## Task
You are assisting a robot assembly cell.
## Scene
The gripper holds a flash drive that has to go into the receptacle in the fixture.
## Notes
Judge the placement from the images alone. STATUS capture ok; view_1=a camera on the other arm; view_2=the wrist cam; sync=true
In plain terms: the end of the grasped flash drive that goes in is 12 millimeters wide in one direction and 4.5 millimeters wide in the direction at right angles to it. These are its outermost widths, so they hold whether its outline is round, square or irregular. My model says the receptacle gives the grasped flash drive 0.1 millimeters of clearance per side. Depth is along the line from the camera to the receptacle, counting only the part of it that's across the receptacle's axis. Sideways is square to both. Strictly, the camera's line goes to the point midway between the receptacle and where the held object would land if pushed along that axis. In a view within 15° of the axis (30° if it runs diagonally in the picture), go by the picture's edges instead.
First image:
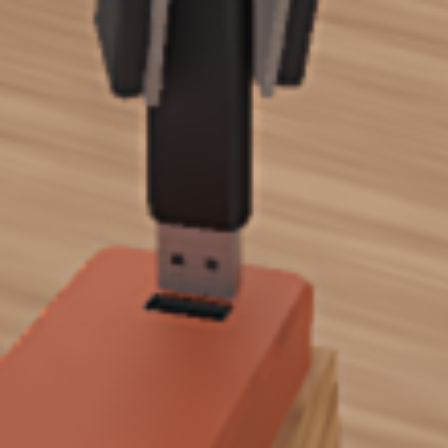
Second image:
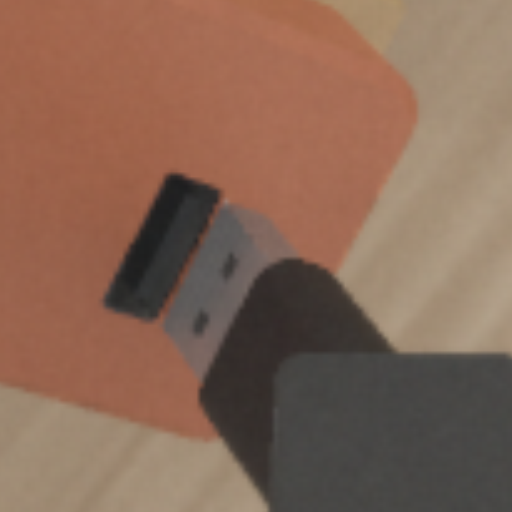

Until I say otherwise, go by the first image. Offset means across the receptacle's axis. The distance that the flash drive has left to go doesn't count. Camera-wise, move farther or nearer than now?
Nearer
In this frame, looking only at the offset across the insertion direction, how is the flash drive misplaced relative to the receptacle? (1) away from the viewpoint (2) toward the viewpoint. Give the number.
1
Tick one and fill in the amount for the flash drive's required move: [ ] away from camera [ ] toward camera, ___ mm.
Toward camera, 5 mm
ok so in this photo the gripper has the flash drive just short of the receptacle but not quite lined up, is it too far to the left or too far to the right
too far to the right
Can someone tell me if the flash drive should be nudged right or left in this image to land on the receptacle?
It should be nudged left.
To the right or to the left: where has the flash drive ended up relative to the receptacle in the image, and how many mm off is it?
To the right, 2 mm
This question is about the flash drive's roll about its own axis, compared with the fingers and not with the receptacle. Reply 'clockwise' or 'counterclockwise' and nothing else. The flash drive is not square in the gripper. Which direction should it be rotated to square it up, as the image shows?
counterclockwise
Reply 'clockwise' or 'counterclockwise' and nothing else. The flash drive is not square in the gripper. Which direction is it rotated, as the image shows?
clockwise
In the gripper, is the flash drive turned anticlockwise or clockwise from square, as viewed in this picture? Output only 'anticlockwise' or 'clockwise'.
clockwise
